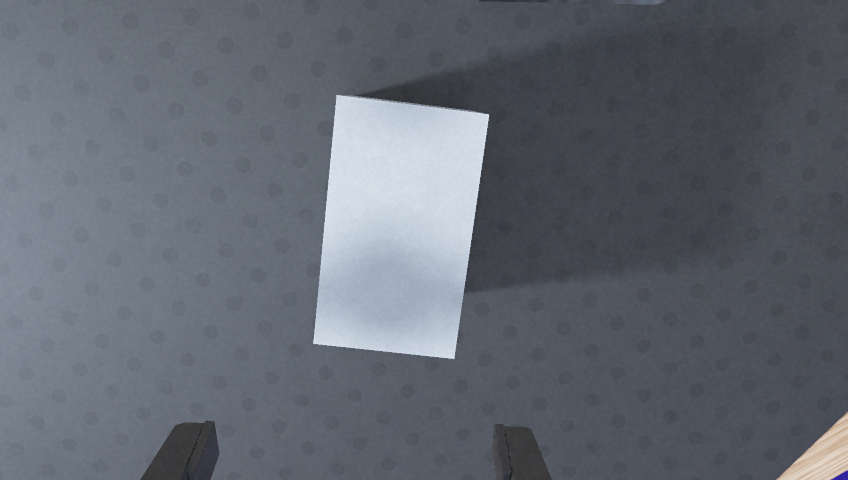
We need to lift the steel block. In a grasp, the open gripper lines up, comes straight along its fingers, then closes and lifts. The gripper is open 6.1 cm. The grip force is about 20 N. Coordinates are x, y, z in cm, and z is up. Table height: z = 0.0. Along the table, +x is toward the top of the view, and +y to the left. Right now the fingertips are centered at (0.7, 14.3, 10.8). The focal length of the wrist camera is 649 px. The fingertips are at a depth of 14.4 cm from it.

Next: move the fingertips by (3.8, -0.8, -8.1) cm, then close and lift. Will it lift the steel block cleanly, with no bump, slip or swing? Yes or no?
Yes

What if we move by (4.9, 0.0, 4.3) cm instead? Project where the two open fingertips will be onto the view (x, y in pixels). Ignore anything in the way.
(105, 271) and (538, 279)

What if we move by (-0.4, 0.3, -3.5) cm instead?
(243, 384) and (464, 387)

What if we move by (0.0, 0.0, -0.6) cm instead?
(225, 422) and (489, 425)

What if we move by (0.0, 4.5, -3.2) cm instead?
(82, 377) and (310, 380)

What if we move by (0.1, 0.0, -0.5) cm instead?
(223, 420) and (489, 423)

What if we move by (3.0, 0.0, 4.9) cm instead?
(103, 416) and (541, 421)

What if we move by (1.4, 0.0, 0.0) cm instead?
(213, 379) and (493, 383)
